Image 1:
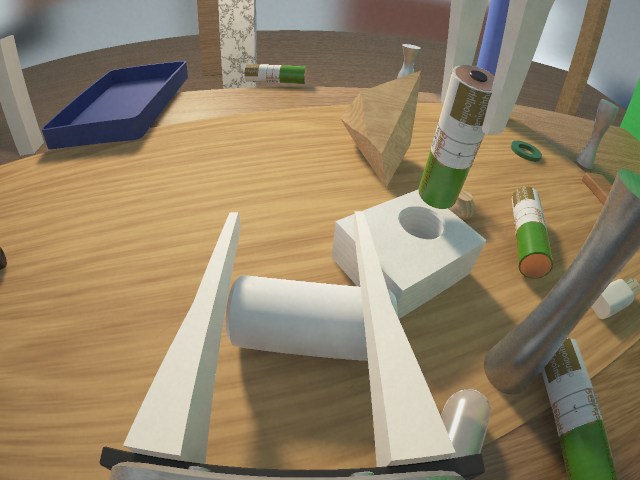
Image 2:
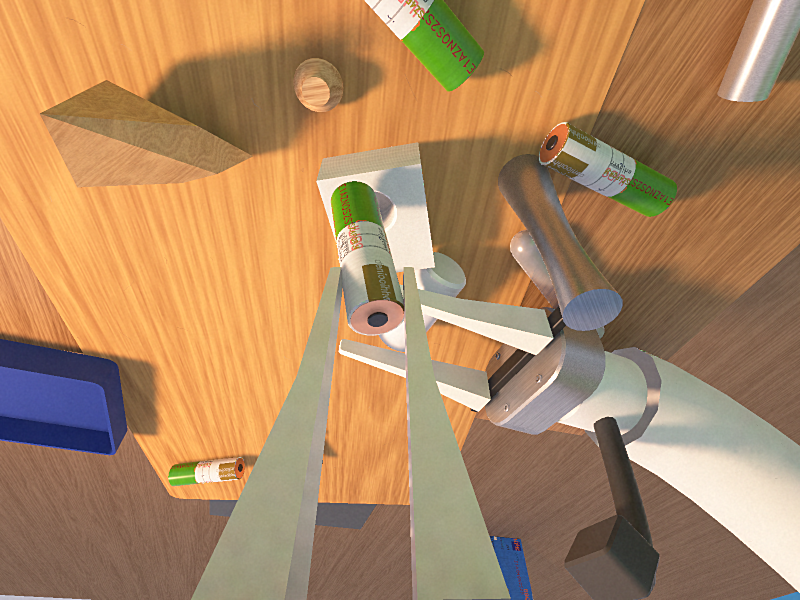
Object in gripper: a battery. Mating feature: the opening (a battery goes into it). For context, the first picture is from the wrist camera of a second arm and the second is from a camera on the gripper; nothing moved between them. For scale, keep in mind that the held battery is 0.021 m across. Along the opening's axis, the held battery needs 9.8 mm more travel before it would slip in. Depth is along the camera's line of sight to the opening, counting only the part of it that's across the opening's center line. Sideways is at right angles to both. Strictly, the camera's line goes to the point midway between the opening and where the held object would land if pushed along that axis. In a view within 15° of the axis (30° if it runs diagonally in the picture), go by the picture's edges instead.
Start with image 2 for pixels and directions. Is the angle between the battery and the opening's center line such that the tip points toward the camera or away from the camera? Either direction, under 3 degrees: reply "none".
toward

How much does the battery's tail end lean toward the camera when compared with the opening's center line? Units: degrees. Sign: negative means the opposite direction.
-6

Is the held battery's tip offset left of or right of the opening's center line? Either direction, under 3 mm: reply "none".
left

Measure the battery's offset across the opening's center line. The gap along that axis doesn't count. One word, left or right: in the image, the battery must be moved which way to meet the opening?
right

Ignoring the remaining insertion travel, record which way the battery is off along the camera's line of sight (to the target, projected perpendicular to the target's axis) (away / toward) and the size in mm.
Toward, 11.3 mm

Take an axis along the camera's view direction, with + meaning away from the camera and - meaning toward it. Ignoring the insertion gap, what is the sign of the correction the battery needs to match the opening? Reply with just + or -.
+
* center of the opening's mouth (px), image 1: [422, 222]
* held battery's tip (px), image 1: [437, 193]
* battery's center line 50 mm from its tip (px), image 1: [465, 116]
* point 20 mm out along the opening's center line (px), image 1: [432, 190]
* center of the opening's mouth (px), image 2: [371, 213]
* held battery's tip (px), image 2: [353, 200]
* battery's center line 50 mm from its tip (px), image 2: [369, 277]
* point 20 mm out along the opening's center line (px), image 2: [370, 235]
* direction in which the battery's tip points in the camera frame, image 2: [-0.19, -0.74, 0.64]
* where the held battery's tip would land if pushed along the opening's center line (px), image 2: [355, 190]
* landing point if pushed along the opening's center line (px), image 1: [433, 208]

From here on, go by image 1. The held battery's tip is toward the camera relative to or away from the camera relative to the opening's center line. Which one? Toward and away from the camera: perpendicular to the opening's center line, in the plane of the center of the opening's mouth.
away
